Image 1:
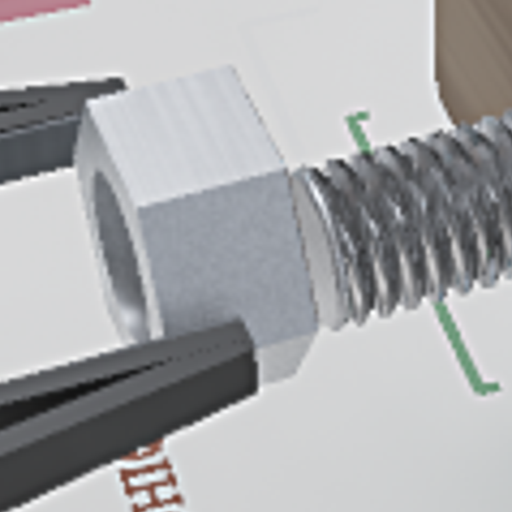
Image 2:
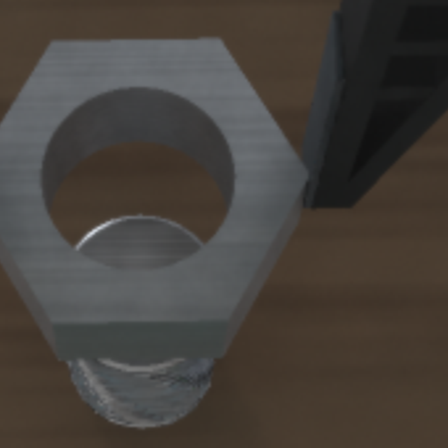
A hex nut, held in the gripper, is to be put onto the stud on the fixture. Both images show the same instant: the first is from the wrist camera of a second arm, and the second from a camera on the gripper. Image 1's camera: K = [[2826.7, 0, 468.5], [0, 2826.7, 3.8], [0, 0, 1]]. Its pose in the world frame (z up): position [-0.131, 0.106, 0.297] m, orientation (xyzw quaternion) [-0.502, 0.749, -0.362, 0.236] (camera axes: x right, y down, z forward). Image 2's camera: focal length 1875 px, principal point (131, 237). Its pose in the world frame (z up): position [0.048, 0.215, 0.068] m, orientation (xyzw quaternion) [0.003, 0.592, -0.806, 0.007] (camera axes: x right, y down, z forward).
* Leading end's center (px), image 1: (265, 221)
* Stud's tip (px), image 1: (310, 251)
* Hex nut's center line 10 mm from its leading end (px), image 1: (159, 250)
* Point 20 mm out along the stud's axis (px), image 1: (100, 309)
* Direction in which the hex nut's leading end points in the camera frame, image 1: [0.92, -0.23, 0.30]
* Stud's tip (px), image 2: (140, 291)
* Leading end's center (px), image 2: (138, 225)
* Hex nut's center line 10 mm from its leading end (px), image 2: (138, 190)
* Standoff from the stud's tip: 4.1 mm
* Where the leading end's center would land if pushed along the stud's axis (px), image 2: (138, 239)
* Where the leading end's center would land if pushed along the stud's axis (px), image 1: (308, 209)
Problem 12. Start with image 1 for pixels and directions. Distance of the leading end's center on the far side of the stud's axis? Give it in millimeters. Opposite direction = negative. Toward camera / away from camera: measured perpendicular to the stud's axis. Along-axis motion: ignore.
-3.6
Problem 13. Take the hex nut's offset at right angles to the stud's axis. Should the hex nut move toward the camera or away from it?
away
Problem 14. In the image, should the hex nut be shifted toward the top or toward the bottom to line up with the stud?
Toward the bottom
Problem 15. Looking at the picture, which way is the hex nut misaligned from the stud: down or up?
Up
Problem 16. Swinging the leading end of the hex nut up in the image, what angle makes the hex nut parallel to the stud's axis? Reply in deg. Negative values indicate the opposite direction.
0
